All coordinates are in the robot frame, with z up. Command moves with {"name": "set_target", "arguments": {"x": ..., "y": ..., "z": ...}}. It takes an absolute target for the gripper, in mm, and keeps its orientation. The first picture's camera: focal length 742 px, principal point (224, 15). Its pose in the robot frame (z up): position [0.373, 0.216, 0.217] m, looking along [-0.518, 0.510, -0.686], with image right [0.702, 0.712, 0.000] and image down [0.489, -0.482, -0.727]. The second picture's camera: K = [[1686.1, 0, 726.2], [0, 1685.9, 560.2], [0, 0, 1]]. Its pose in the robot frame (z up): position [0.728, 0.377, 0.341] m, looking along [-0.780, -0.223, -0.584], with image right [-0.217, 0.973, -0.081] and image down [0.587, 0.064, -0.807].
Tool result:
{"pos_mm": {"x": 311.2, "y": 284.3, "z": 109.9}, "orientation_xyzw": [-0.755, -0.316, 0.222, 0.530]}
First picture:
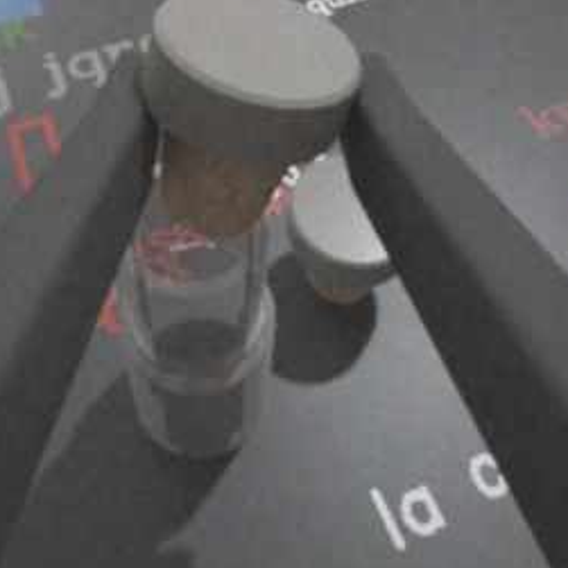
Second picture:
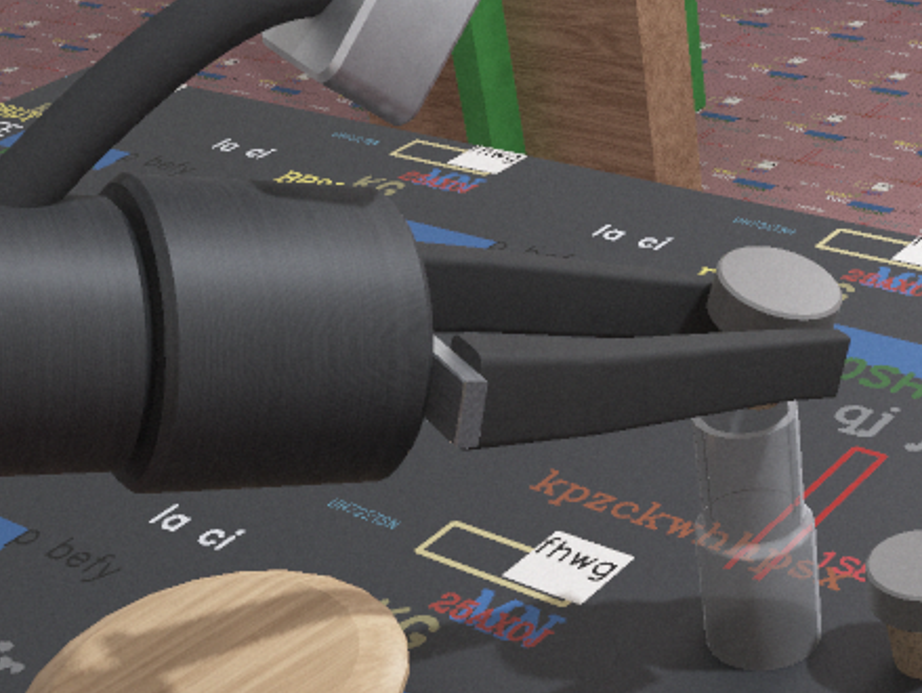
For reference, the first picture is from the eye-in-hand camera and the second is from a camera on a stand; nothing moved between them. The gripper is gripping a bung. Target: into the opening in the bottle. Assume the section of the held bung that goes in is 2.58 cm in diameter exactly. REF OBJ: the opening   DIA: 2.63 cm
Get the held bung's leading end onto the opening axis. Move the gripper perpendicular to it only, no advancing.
{"name": "set_target", "arguments": {"x": 308.1, "y": 282.0, "z": 109.9}}
